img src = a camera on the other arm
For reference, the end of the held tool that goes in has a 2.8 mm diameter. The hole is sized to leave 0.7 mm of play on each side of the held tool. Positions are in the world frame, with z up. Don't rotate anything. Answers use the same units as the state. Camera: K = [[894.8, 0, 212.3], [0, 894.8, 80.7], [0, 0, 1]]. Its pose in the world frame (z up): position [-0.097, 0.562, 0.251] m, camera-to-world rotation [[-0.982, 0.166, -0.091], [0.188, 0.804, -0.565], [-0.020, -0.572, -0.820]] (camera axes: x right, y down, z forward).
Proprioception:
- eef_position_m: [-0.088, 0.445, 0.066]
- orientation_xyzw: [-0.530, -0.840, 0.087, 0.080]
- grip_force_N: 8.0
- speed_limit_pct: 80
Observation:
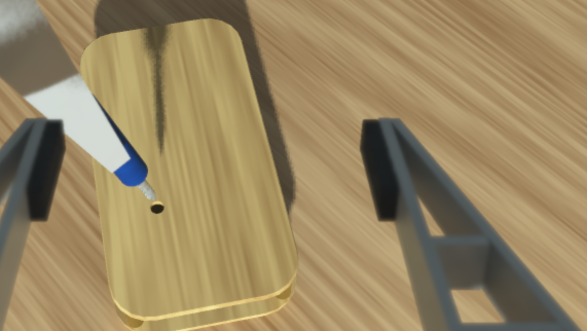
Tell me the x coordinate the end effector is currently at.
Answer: -0.088 m
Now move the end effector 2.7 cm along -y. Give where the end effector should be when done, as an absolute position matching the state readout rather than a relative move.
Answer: [-0.088, 0.418, 0.066]
